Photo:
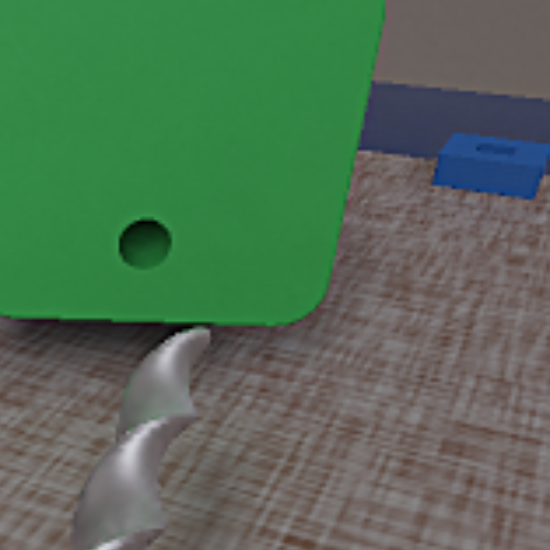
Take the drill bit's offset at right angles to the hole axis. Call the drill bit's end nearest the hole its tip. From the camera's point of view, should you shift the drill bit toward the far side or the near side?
The far side

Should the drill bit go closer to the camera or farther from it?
Farther

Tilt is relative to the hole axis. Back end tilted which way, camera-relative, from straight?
Toward the camera.

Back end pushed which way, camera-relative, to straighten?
Away from the camera.

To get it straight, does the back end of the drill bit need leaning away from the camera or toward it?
Away from the camera

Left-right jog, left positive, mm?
2.5 mm

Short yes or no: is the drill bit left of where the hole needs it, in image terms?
No

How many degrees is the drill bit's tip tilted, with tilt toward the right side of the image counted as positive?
13°
